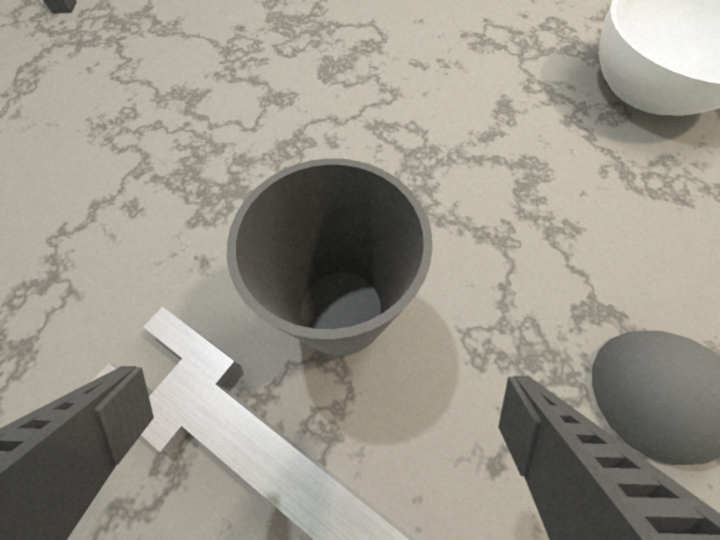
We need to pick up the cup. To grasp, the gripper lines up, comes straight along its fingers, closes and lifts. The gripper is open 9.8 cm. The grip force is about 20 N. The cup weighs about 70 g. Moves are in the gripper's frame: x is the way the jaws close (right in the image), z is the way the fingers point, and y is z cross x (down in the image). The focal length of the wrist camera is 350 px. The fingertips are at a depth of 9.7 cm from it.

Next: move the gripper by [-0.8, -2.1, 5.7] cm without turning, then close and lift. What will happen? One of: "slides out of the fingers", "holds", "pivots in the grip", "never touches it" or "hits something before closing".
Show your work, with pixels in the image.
Open fingertips: [200, 256] and [438, 261]
Their height above the table: 8.5 cm
Way in: clear.
The fingers overlap it by 2.0 cm from their tips.
Width at the pads: 8.0 cm
Once gripped, the pads press on it head-on.
Weight: about 70 g
Center of mass: [337, 284]
The pads can hold that.
Answer: holds
